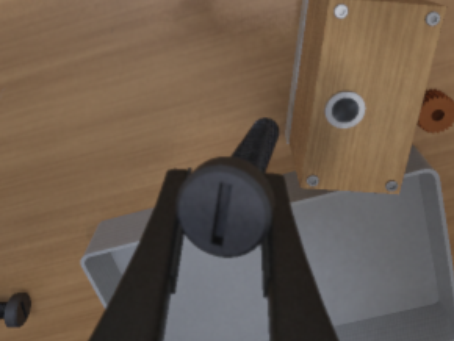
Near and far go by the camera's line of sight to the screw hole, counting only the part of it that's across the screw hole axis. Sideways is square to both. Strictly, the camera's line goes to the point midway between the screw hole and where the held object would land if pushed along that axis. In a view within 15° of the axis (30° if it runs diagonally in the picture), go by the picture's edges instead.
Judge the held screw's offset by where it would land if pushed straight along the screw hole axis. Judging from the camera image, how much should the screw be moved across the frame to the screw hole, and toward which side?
35.4 mm toward the right
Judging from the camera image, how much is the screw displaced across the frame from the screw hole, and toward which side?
35.4 mm toward the left
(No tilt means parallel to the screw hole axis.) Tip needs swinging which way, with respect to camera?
Toward the camera.
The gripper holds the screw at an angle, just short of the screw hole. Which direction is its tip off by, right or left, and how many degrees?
Right, 6.4 degrees
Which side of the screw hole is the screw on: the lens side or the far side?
the lens side
